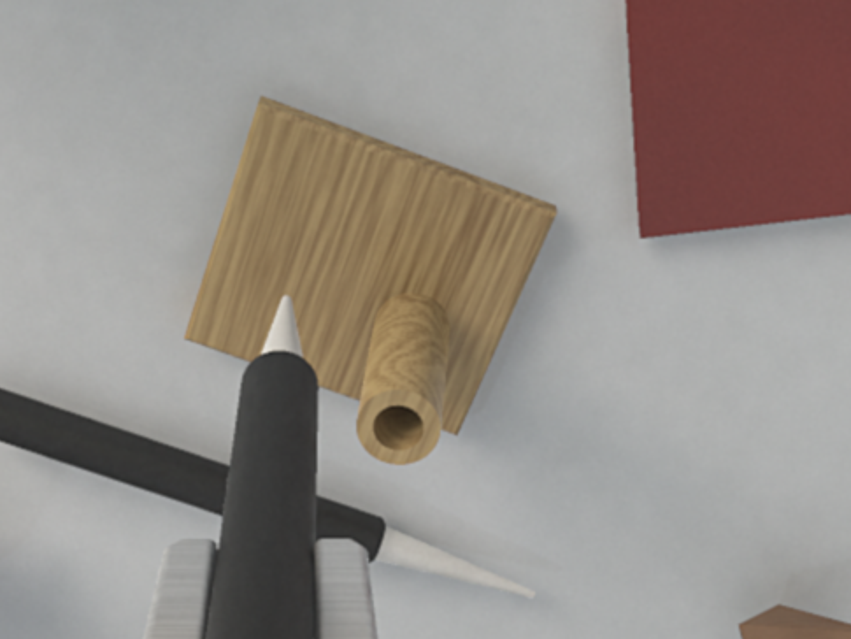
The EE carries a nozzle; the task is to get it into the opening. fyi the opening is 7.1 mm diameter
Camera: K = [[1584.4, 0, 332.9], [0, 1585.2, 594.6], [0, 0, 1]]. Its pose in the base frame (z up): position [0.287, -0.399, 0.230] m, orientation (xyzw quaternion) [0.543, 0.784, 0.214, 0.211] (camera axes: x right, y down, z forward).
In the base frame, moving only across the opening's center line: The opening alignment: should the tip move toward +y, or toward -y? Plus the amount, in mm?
+y, 20.5 mm
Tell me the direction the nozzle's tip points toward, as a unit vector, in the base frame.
[0.12, -0.06, -0.99]
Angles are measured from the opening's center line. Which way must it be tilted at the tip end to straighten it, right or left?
right
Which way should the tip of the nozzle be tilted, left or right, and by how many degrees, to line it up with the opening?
Right, 5 degrees
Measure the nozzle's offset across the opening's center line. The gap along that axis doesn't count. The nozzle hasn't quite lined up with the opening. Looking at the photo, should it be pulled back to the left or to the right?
It should be pulled back to the right.
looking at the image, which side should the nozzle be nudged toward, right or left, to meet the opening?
right
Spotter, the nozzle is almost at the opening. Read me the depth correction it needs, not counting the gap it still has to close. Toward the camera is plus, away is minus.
-20.0 mm
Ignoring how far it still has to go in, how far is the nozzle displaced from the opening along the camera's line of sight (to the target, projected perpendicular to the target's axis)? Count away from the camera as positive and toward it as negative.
-20.0 mm
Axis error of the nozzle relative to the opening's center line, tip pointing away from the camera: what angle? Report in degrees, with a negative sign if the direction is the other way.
6
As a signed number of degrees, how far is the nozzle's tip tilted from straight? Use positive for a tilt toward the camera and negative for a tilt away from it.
-6°
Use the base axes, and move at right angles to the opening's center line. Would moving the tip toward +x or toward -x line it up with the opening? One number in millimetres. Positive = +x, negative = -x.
17.1
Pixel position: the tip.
[286, 300]
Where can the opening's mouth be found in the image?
[398, 428]
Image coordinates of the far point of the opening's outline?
[393, 449]
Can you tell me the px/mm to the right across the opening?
7.3
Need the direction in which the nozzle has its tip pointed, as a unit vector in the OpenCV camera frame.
[0.00, -0.49, 0.87]
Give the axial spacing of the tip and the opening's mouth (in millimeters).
10.3 mm
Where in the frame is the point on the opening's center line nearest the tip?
[393, 465]
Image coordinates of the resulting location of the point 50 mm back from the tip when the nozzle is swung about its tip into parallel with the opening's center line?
[224, 507]
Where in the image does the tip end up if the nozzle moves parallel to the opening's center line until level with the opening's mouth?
[296, 268]
